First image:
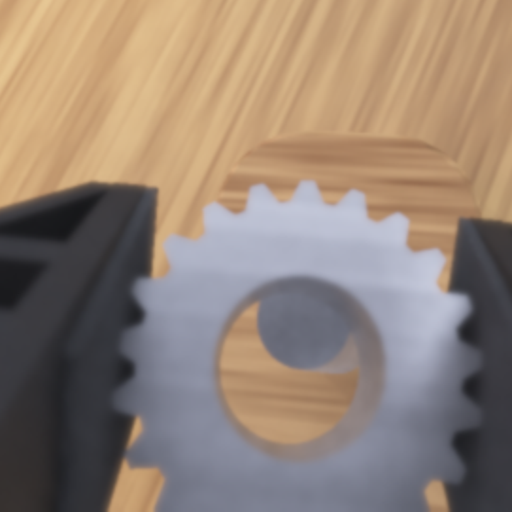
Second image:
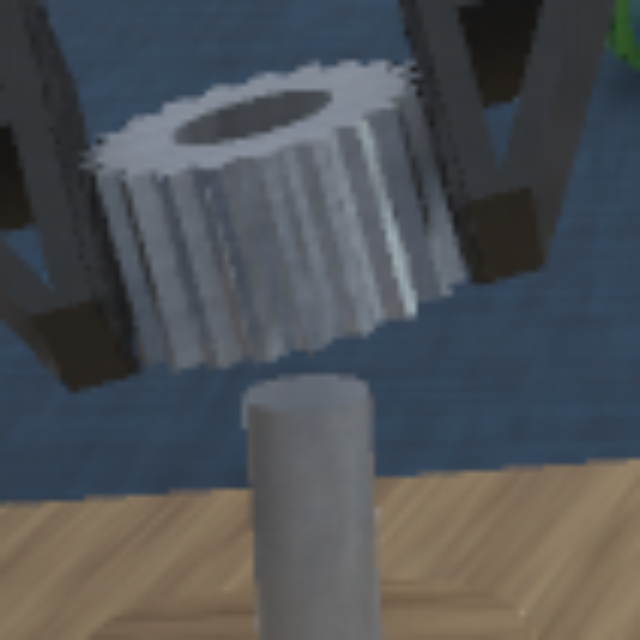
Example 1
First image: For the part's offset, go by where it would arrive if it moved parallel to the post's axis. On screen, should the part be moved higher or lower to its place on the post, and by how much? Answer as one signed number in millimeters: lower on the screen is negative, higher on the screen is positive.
+4 mm
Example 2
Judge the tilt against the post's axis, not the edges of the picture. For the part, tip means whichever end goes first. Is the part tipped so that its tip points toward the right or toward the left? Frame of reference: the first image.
Its tip points toward the left.
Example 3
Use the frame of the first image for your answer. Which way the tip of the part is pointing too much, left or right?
It points too much to the left.
